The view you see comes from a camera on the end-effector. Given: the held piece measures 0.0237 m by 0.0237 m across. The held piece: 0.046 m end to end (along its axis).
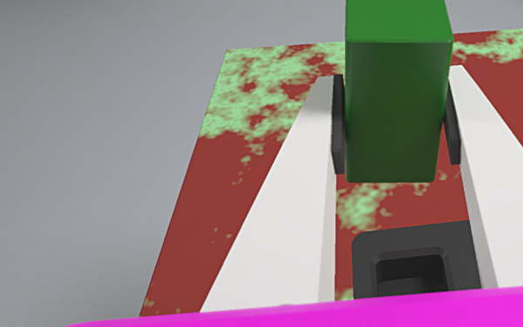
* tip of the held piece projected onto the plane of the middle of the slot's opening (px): (401, 291)
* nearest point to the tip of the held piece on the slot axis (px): (402, 144)
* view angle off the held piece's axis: 44.4 deg
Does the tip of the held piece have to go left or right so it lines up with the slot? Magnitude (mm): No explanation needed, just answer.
right, 3.9 mm
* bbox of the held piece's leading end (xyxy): [347, 123, 433, 183]
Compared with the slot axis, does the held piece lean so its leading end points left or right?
left
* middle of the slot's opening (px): (412, 284)
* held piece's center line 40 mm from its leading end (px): (395, 31)
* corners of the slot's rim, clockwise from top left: (374, 258), (441, 250), (453, 314), (379, 323)
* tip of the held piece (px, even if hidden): (388, 151)
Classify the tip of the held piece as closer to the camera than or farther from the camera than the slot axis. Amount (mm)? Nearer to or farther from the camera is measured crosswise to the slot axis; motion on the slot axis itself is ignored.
closer, 2.0 mm
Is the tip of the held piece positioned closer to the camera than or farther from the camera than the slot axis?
closer
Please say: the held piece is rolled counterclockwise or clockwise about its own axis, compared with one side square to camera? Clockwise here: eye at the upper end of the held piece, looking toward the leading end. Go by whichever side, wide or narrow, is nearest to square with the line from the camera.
counterclockwise
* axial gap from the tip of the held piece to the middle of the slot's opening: 70.4 mm
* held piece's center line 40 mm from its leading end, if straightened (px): (377, 32)
